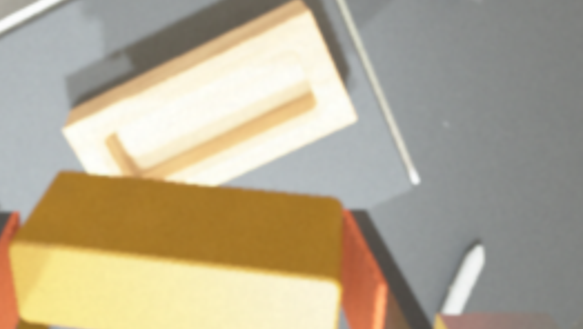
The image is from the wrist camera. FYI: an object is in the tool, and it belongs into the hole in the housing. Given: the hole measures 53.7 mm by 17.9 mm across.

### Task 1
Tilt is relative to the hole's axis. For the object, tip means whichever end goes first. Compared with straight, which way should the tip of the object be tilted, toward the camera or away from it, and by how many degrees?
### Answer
Away from the camera, 6°
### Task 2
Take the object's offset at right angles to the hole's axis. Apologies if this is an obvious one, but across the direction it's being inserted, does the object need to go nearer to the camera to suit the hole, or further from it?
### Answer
further
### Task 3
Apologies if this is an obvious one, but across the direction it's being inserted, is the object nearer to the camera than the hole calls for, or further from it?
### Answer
nearer
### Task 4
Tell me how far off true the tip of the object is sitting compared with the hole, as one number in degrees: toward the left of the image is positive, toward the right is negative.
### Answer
-14°
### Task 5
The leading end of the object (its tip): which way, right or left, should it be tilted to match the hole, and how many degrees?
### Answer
Left, 14°
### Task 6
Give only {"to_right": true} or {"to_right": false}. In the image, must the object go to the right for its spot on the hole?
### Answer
{"to_right": true}
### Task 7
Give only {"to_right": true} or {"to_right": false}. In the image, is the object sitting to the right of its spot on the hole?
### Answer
{"to_right": false}
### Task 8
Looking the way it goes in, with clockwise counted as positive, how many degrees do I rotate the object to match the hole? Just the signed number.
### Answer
-26
